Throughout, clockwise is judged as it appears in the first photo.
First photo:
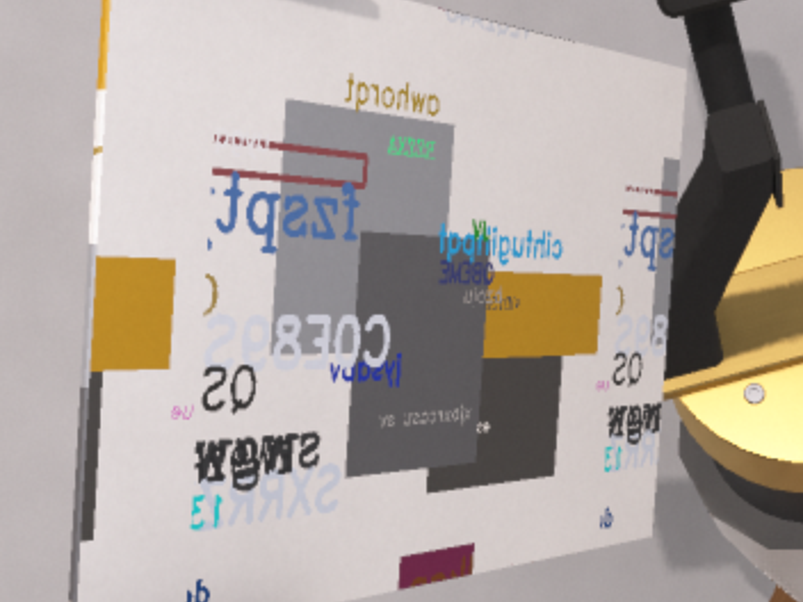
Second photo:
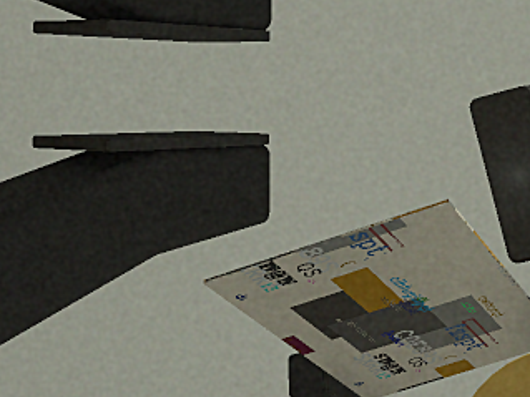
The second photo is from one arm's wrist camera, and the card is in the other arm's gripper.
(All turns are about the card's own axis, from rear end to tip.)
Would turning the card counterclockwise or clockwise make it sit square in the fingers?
Counterclockwise
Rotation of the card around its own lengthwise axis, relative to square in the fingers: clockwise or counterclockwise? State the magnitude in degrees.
Clockwise, 4 degrees
